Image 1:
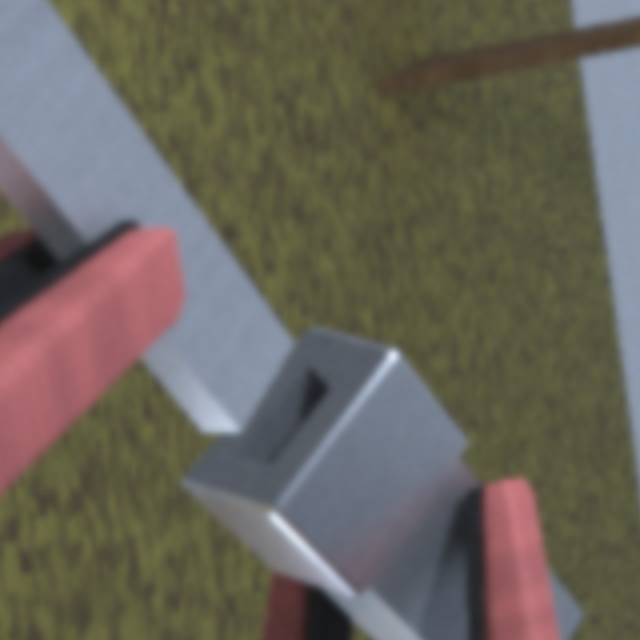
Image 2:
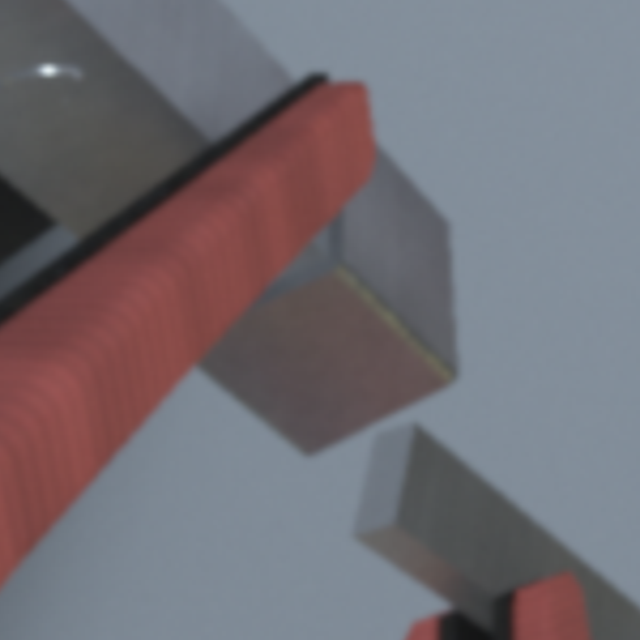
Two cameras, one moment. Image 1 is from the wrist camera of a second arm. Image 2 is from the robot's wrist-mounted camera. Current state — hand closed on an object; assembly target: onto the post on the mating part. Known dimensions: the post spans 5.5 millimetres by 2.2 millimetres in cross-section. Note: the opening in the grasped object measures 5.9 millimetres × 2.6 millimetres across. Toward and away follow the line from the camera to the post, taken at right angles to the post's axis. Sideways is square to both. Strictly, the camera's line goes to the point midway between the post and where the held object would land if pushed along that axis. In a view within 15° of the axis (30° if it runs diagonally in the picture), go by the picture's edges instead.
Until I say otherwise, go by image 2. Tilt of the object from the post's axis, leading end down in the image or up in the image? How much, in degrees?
Down, 1°
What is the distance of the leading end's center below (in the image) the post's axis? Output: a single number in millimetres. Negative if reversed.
-4.6
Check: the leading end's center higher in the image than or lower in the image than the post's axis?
Higher
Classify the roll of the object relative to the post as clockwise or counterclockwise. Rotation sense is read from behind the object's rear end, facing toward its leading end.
Counterclockwise
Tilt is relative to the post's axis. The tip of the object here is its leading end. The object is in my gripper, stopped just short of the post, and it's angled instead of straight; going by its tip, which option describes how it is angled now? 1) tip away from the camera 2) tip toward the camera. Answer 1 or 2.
2
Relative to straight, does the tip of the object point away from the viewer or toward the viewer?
toward
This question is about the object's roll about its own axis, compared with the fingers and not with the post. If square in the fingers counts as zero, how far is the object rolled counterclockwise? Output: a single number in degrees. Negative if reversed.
31
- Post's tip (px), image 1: [250, 387]
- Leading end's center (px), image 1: [291, 413]
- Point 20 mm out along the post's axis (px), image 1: [375, 547]
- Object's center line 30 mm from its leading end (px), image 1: [462, 600]
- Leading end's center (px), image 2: [382, 334]
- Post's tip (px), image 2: [384, 477]
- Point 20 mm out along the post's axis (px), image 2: [189, 330]
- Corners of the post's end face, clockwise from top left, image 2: [375, 433], [415, 421], [393, 524], [351, 536]
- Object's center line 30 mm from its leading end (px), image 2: [53, 17]
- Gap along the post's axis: 9.2 mm
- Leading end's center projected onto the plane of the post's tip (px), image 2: [456, 399]
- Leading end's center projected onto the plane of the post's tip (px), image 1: [231, 333]
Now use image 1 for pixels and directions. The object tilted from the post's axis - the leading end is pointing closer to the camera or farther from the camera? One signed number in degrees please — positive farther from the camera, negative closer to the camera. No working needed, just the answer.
-1
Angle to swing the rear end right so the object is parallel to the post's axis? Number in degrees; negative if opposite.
-3
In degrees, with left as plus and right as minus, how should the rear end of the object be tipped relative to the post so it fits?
+3°
